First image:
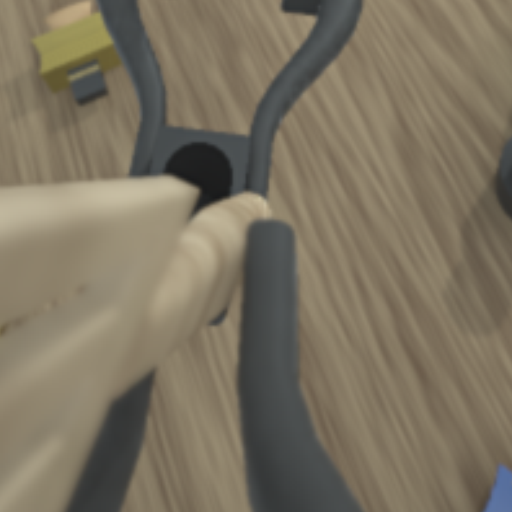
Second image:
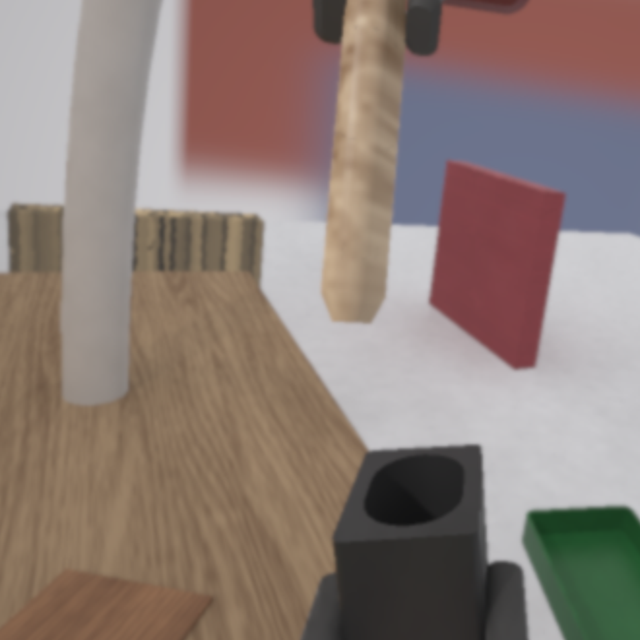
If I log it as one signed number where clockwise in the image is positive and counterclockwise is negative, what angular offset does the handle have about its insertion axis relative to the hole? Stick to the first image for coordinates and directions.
16.6°
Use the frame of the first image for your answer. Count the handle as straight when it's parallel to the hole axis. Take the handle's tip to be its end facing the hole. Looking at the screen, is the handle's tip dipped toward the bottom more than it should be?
No
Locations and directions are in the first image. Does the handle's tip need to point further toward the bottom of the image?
Yes
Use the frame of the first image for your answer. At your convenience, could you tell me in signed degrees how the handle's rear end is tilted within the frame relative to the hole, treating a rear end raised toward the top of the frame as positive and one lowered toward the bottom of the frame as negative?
-16.4°
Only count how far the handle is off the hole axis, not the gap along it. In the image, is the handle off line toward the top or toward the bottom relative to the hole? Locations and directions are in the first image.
Toward the bottom
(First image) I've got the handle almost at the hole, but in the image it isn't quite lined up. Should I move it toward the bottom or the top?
top
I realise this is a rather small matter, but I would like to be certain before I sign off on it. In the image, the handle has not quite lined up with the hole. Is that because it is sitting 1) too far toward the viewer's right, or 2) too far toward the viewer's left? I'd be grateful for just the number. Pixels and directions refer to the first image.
1
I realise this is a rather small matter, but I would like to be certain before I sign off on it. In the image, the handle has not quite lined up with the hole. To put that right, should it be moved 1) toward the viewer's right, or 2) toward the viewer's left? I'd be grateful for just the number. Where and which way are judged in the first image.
2
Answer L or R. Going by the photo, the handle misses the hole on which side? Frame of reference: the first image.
R
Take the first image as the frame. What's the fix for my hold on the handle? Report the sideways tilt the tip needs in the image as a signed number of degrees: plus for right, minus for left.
-7.4°
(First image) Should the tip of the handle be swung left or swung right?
It should be swung left.
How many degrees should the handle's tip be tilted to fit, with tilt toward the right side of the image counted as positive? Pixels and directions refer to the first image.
-7.4°
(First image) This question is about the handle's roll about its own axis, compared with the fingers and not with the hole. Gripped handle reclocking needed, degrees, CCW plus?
+25.3°
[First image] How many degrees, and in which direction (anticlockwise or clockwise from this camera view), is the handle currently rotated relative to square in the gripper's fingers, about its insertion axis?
25.3°, clockwise
